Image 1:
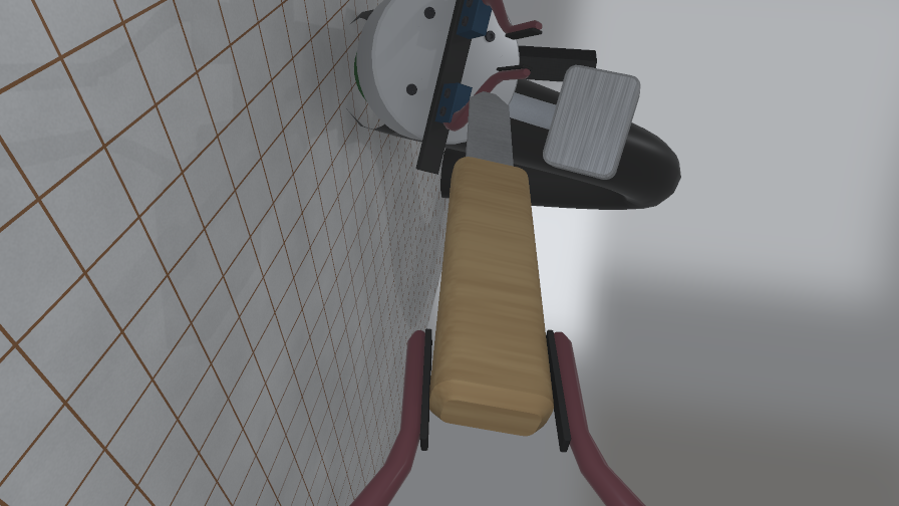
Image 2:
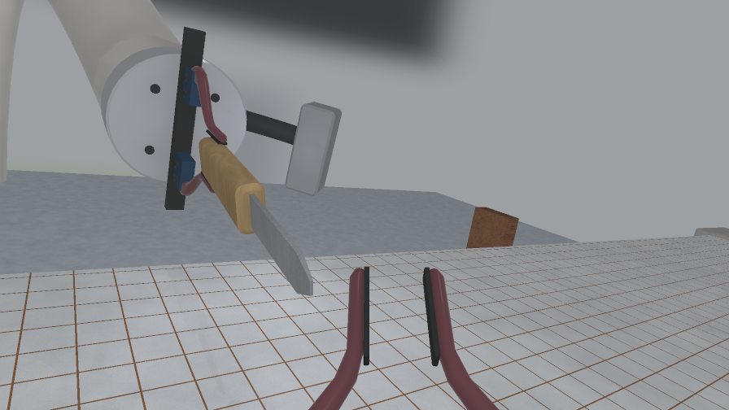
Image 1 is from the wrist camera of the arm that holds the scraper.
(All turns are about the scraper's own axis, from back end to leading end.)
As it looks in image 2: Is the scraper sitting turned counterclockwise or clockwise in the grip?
Counterclockwise
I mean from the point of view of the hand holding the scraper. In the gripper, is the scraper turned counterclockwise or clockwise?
Clockwise
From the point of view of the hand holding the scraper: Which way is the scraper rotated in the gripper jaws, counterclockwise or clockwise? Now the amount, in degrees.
11.9° clockwise
